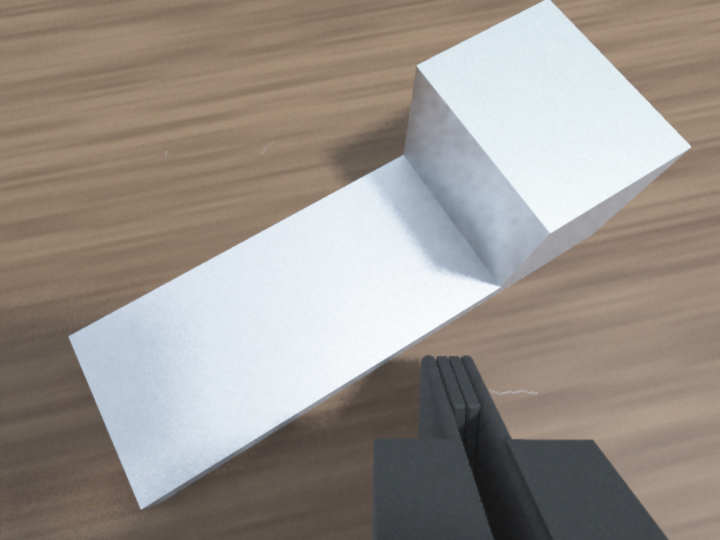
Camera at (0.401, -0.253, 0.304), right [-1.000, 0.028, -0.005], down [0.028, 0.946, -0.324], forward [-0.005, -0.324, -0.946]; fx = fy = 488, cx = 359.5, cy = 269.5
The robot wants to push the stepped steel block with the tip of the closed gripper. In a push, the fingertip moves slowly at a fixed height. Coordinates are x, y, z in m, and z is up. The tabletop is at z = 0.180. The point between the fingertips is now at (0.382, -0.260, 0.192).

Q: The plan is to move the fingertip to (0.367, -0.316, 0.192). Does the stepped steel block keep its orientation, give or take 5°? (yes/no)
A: no
